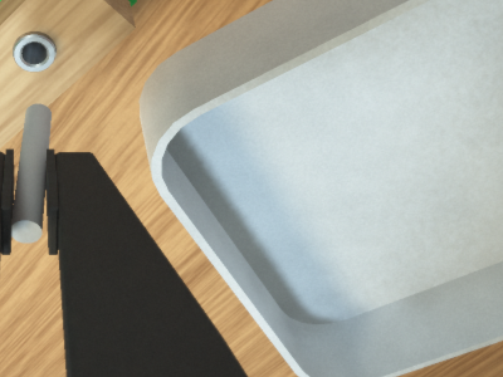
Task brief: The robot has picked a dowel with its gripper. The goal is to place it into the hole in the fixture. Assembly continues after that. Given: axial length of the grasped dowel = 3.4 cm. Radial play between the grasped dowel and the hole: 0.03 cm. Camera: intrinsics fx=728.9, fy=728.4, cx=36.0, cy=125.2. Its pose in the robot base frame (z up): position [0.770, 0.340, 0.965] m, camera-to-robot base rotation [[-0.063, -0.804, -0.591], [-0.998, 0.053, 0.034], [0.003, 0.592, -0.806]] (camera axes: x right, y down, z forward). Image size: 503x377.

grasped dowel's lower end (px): (38, 114)
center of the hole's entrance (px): (34, 54)
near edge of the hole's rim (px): (34, 43)
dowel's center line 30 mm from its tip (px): (27, 214)
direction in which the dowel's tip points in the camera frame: [0.06, -0.59, 0.80]
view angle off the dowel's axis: 36°
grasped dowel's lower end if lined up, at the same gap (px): (34, 114)
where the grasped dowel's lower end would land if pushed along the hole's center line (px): (37, 54)

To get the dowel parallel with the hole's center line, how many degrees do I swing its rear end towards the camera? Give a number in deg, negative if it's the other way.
0

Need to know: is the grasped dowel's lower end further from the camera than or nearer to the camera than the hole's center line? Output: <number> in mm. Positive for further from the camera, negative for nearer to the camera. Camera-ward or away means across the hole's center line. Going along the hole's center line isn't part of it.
0

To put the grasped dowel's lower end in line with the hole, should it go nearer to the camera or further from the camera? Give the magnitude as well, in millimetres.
0 mm

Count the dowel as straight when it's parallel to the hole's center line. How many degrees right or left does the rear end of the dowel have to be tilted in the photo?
4° right.

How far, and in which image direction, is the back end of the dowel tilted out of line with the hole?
4° to the left

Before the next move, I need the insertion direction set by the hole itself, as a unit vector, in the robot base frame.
[0.00, 0.00, -1.00]

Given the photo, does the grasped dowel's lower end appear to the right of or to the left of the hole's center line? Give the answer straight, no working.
right

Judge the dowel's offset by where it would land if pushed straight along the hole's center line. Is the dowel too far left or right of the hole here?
right

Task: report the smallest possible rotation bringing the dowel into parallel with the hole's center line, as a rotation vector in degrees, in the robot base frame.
[4, 0, 0]
